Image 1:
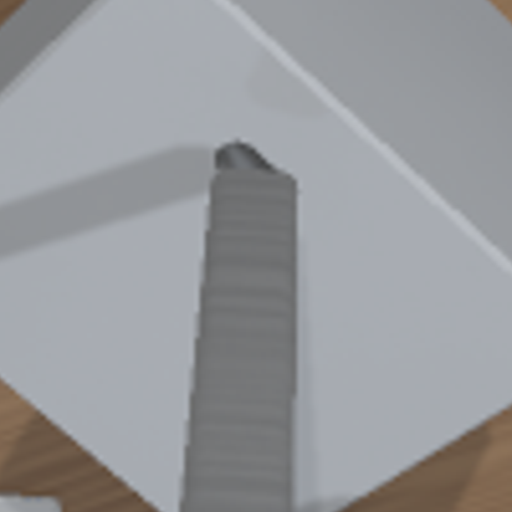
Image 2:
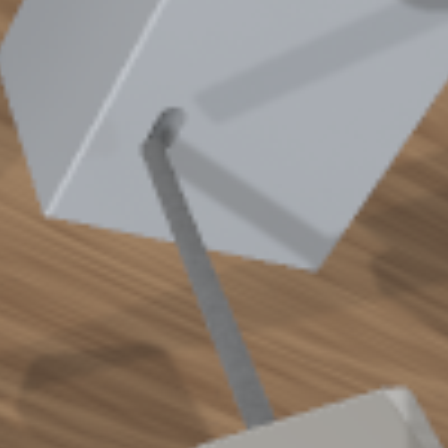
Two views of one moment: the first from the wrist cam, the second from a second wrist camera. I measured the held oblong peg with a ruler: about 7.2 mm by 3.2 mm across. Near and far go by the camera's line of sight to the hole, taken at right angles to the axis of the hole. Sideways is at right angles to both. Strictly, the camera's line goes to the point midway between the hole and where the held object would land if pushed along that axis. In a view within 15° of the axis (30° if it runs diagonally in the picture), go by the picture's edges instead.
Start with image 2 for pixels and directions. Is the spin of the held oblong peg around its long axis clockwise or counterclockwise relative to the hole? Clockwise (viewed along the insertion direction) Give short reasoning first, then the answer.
Across its tip, its midline runs from x=144, y=162 to x=166, y=154
Matched to the hole, that would run from x=145, y=155 to x=166, y=161
So it's rolled about 41° counterclockwise
Answer: counterclockwise

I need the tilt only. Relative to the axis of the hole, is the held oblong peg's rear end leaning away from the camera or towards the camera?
towards

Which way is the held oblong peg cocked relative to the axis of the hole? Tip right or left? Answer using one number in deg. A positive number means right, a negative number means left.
+1
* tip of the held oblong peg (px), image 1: x=254, y=186
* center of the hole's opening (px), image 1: x=254, y=178
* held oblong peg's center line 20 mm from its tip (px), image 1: x=246, y=334
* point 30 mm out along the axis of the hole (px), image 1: x=178, y=399
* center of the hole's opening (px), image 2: x=166, y=129
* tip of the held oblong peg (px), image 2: x=155, y=158
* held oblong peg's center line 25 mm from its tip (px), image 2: x=198, y=267
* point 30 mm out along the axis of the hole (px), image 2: x=232, y=279
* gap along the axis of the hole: 5.9 mm
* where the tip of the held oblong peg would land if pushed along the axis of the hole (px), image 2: x=144, y=132
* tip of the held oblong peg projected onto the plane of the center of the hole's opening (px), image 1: x=266, y=149

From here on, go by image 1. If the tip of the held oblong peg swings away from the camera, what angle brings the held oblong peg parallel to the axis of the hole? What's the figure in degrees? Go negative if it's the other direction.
-3

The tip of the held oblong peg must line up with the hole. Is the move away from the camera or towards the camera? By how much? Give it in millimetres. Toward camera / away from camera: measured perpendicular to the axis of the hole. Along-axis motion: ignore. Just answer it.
3.2 mm away

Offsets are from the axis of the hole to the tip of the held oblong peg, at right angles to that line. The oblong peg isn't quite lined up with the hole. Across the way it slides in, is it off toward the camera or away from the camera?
toward
